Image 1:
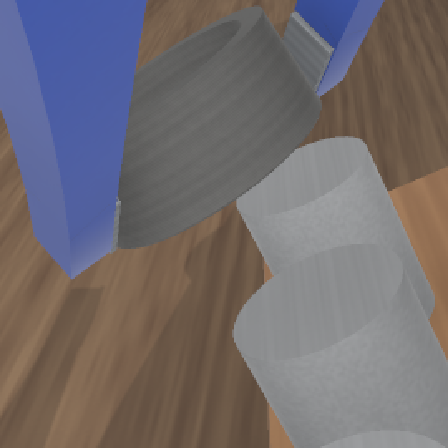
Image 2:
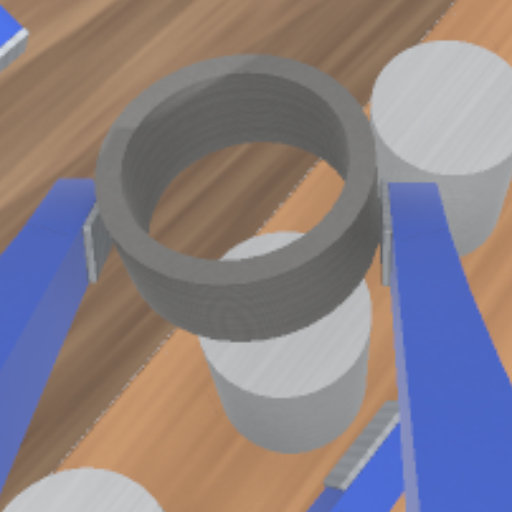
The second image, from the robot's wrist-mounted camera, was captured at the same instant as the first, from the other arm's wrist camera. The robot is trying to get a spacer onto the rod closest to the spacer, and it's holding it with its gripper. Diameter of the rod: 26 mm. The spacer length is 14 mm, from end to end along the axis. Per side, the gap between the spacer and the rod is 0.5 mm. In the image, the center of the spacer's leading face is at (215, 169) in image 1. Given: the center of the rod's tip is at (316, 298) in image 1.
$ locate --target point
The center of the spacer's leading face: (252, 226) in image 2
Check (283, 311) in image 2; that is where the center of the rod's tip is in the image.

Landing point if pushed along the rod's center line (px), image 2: (263, 293)
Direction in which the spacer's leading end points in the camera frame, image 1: [0.53, 0.78, 0.33]
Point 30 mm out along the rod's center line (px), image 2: (272, 223)
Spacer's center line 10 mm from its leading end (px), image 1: (172, 108)
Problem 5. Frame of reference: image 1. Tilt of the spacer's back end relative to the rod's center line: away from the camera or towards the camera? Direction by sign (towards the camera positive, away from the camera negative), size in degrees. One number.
-4.3
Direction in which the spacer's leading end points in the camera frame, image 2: [0.07, 0.56, 0.83]
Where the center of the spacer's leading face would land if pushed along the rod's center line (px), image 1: (289, 308)
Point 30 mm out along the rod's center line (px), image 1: (221, 115)
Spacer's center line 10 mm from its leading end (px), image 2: (240, 181)
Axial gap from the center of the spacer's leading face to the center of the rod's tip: 23.4 mm
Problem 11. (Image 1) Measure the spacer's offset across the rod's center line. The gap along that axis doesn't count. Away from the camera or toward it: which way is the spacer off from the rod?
away
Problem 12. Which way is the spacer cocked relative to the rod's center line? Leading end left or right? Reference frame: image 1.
Right
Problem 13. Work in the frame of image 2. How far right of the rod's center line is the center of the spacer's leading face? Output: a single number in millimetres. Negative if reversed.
-2.5
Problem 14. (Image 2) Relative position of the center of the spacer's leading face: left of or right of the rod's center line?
Left
